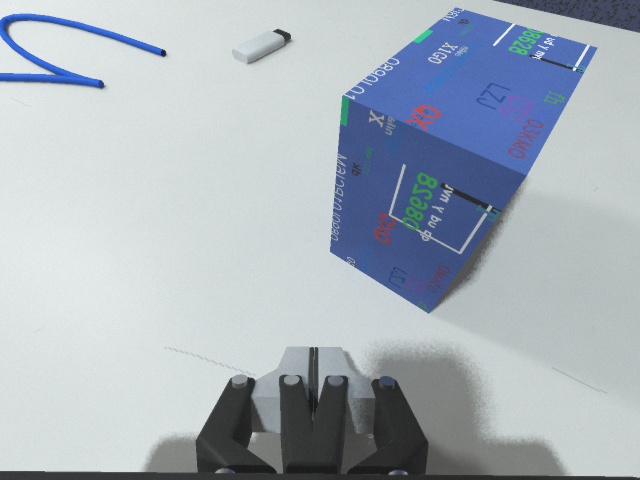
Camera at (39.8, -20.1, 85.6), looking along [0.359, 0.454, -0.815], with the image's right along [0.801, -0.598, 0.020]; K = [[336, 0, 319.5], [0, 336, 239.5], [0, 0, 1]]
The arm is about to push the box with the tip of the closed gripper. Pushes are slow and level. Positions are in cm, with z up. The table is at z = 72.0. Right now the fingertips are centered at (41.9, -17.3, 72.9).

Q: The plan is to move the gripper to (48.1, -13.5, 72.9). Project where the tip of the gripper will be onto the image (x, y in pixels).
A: (371, 219)

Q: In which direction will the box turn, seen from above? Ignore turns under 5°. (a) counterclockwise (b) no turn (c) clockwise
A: c
